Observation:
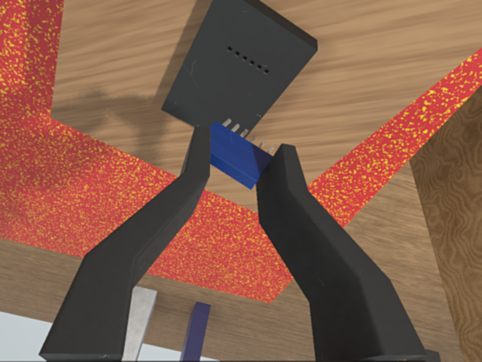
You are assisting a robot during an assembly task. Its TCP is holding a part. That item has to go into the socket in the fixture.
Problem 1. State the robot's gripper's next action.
Tilt the part's rear end 18° right and 9° away from the camera, pivoting on its leading end. Turn it 11° clockwise, as seen from its rear end. Move the part 6 mm left and 5 mm towards the camera. Then slide it straight in.

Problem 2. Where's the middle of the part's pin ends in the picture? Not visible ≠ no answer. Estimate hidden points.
(250, 133)

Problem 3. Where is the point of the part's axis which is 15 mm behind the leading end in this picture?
(232, 154)

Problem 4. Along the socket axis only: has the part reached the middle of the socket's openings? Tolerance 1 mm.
No

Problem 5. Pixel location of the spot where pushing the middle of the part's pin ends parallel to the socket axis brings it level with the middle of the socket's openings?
(261, 75)
